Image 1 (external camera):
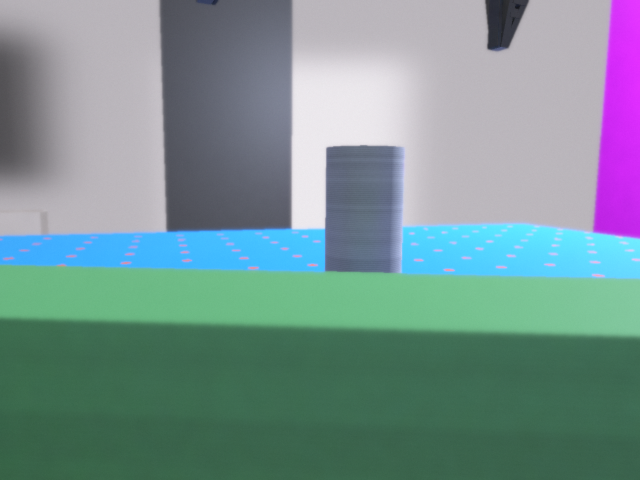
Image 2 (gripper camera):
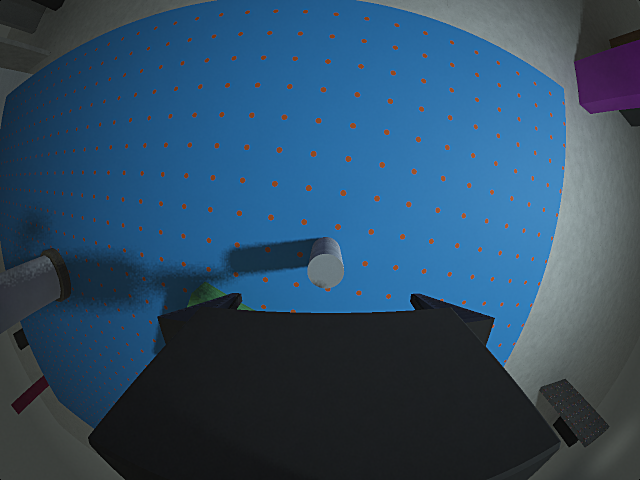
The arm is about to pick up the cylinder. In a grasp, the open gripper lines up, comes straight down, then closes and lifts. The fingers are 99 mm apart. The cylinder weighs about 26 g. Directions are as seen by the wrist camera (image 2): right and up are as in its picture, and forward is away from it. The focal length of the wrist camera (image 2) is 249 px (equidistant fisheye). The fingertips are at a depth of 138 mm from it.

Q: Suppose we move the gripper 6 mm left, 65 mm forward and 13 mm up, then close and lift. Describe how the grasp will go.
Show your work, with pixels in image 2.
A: Open fingertips: (258, 265) and (377, 265)
Their height above the table: 25 mm
Way in: clear.
The fingers overlap it by 29 mm from their tips.
Width at the pads: 24 mm
Once gripped, the pads press on it about 15° from head-on.
Weight: about 26 g
Center of mass: (325, 259), 6 mm horizontally from the middle of where it's gripped
The pads can hold that.
Answer: It's held firmly, and lifts cleanly.

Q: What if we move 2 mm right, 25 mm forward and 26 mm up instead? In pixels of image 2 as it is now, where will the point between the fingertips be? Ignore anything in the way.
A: (328, 251)

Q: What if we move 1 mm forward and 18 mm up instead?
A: (326, 267)

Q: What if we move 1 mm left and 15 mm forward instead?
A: (323, 293)

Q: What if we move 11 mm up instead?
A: (326, 281)
